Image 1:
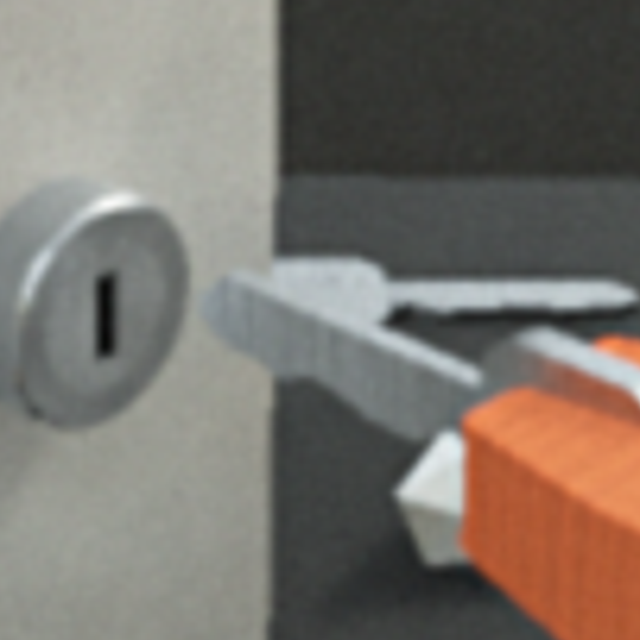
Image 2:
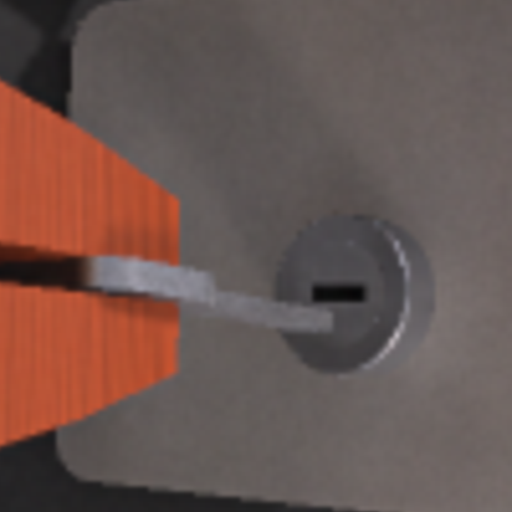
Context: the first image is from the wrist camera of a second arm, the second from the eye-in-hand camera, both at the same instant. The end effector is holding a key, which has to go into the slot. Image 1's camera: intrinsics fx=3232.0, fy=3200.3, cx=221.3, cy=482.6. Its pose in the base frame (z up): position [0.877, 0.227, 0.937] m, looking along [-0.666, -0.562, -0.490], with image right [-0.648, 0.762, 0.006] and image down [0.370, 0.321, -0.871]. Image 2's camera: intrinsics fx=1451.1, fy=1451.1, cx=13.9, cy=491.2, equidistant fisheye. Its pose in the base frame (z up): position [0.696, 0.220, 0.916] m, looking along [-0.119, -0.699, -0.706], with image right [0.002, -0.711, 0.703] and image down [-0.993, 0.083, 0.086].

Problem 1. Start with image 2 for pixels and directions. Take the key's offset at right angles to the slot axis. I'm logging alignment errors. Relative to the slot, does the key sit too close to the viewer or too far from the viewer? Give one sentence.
It sits too close to the viewer.
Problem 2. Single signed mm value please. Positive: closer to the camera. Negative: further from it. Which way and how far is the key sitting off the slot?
3.0
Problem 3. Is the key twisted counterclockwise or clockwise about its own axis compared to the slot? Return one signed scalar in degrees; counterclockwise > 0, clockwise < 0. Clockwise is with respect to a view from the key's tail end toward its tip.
+1.8
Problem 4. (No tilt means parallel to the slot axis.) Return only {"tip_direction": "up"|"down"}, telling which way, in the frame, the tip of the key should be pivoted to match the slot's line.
{"tip_direction": "up"}
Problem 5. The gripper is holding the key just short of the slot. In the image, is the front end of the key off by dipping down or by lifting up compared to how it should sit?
down
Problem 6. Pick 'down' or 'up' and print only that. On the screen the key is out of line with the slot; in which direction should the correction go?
up
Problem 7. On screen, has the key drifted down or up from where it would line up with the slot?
Down
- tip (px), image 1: (209, 300)
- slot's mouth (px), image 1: (106, 316)
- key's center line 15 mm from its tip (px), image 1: (342, 360)
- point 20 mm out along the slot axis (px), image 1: (283, 394)
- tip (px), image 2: (320, 323)
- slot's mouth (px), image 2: (338, 293)
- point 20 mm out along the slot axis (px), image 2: (244, 278)
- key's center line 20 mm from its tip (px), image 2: (221, 305)
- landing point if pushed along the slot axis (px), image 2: (354, 327)
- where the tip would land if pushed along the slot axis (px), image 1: (142, 272)
